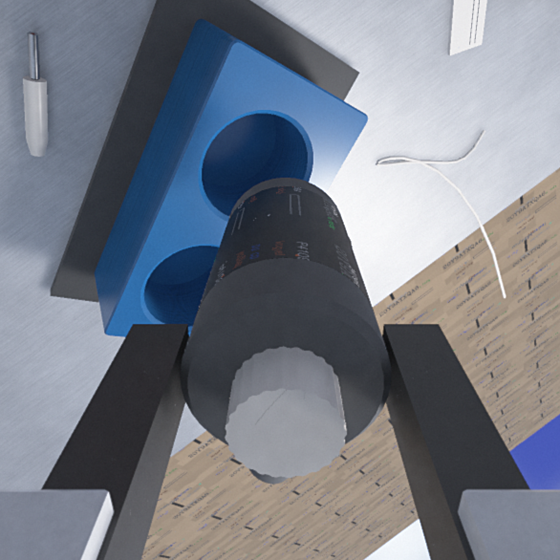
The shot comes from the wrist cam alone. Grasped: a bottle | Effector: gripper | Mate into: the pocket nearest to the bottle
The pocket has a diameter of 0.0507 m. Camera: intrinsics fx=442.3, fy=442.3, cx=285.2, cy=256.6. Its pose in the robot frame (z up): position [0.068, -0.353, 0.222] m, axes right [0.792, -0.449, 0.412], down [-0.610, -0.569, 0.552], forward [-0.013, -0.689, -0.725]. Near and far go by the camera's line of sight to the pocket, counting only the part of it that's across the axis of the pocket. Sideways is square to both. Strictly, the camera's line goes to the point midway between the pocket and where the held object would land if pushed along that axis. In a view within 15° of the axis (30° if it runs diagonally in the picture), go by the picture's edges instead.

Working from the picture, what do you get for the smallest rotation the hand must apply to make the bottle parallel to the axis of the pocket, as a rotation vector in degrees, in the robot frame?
[23, 15, 0]

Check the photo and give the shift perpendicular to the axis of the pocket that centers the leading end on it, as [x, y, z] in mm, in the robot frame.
[7.5, 5.1, 0.0]

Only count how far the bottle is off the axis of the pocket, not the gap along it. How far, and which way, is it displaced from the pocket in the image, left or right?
8 mm left

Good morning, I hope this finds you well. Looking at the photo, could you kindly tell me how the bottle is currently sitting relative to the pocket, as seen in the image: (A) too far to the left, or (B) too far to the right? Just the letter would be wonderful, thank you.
A

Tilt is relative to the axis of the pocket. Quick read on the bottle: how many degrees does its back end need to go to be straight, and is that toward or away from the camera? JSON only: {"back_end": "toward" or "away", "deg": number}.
{"back_end": "away", "deg": 24.0}

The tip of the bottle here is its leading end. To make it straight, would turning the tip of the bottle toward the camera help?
Yes

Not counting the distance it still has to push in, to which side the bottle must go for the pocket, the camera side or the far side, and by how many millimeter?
To the camera side, 5 mm.

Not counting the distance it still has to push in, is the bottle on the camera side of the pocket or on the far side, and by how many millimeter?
On the far side, 5 mm.

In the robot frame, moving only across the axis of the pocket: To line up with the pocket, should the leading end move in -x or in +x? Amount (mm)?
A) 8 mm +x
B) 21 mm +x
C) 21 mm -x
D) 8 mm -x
A

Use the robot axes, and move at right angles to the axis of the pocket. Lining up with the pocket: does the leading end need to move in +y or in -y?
+y

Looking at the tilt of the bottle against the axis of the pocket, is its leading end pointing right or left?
right

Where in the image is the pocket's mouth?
(258, 171)

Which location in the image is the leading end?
(285, 233)

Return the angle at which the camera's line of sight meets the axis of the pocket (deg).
32.9°

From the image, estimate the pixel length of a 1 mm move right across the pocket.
2.3

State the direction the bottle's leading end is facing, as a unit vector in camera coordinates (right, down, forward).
[0.00, -0.43, 0.90]

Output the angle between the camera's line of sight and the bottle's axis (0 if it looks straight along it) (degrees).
22.1°

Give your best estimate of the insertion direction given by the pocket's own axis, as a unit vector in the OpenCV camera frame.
[-0.41, -0.55, 0.72]

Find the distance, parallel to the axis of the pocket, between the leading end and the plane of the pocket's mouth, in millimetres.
38 mm

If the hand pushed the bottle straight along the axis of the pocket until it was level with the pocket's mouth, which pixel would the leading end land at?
(251, 190)

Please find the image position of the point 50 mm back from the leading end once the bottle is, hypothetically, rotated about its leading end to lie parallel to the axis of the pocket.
(352, 316)

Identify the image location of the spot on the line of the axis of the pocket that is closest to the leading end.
(295, 212)
